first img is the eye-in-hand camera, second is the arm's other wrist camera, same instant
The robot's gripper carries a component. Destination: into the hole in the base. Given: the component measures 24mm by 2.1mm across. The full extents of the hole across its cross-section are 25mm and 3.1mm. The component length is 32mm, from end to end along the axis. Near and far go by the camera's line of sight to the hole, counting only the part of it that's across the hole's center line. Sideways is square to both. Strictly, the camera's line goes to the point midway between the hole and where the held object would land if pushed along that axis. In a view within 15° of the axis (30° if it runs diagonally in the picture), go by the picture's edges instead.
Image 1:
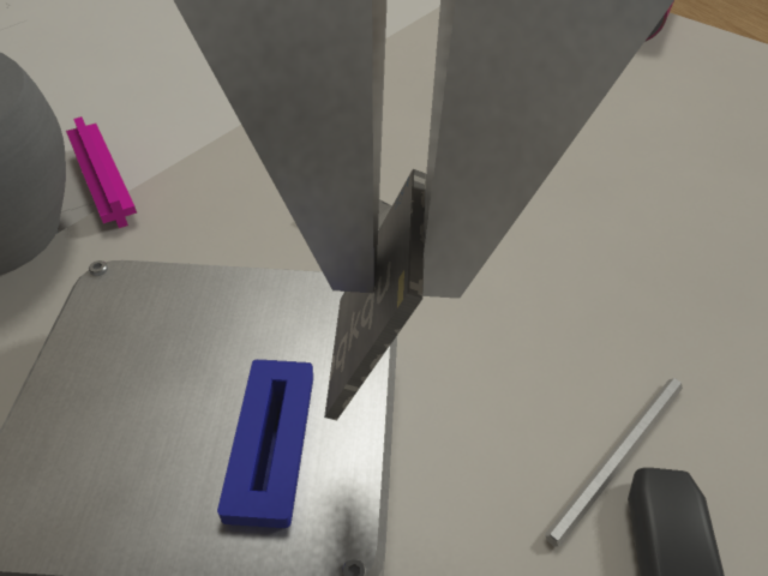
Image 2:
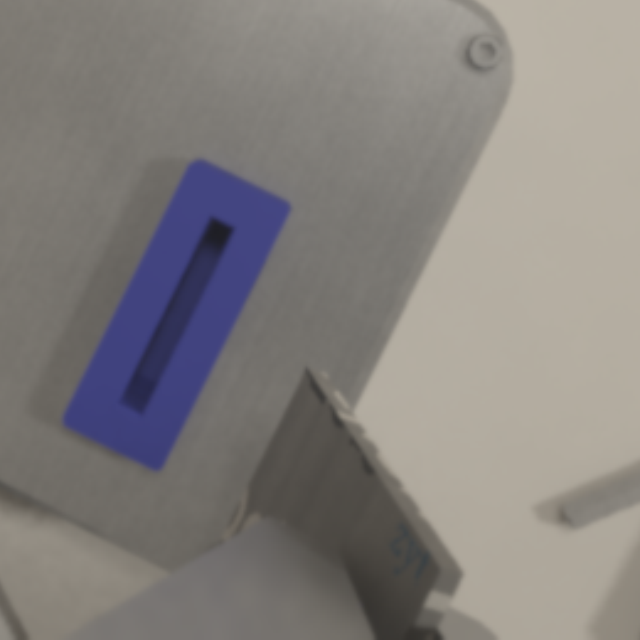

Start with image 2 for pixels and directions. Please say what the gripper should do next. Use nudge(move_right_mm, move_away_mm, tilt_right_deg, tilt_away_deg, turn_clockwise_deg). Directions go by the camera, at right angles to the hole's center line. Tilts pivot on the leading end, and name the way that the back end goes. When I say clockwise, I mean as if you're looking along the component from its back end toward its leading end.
nudge(-15.0, -2.9, -21, -1, 0)
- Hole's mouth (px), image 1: (269, 431)
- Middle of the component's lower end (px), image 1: (338, 356)
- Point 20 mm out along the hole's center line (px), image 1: (257, 375)
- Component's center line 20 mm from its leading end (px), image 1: (383, 282)
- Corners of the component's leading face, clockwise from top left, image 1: (339, 300), (350, 303), (336, 421), (323, 418)
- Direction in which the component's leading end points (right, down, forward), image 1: [-0.38, 0.61, 0.70]
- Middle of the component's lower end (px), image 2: (258, 485)
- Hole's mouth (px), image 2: (175, 316)
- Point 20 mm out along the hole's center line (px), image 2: (143, 361)
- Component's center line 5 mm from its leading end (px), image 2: (271, 514)
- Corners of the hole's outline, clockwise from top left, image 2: (210, 216), (233, 228), (140, 415), (117, 404)
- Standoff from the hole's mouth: 30.4 mm
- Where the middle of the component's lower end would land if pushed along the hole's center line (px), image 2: (280, 388)
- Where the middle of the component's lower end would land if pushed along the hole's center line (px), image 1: (342, 446)

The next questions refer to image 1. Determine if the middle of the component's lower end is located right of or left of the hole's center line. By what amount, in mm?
14.1 mm right
